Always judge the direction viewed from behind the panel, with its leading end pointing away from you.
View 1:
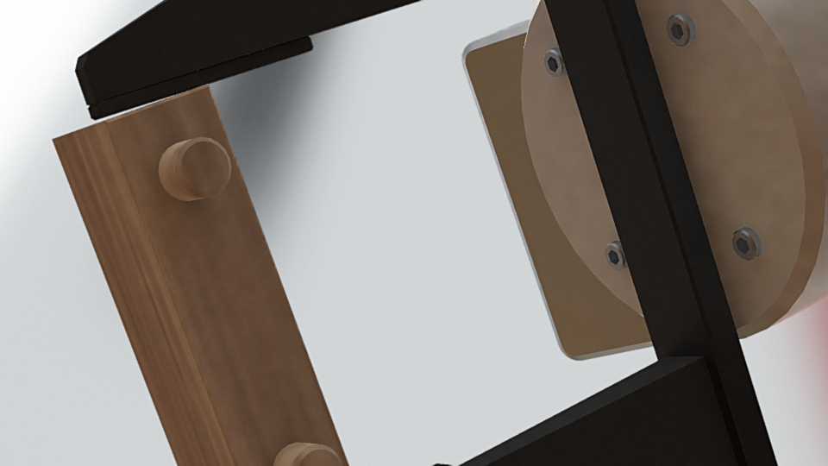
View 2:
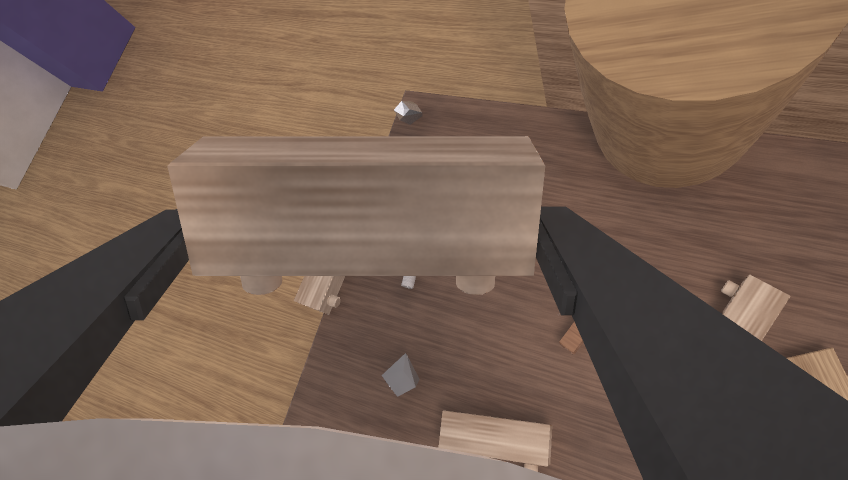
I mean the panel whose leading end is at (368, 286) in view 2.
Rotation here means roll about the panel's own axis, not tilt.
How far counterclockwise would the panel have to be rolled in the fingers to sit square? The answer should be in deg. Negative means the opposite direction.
+2
